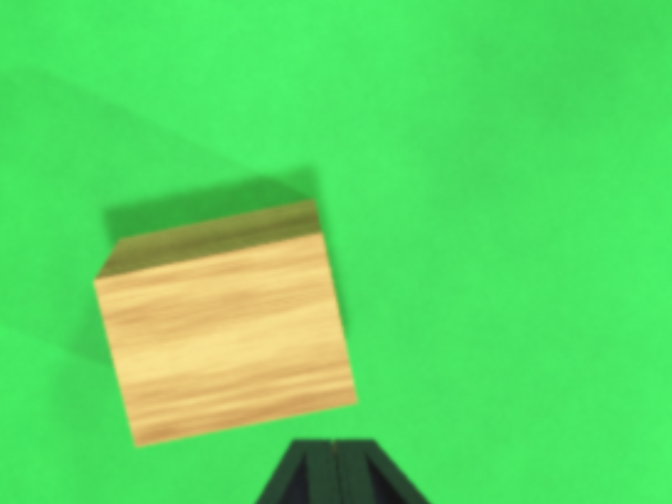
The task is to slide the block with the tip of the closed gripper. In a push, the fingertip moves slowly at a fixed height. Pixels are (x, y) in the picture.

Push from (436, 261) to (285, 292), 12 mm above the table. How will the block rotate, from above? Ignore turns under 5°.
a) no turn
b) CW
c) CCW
a
